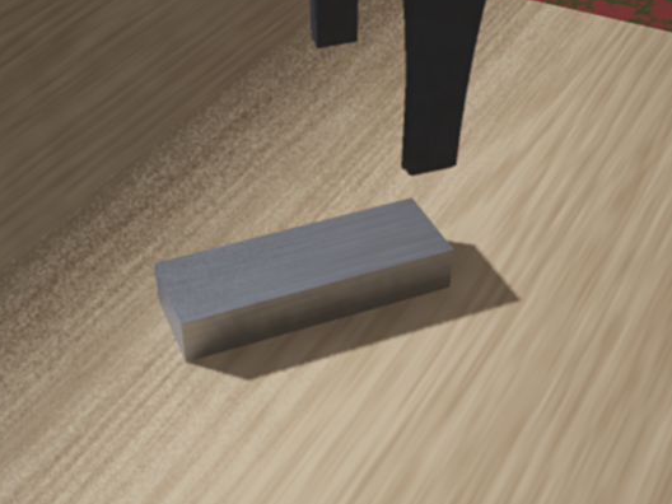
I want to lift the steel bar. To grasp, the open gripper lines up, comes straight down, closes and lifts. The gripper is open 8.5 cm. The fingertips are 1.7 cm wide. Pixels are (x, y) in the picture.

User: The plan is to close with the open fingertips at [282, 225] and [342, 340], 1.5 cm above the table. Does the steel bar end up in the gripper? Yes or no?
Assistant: Yes
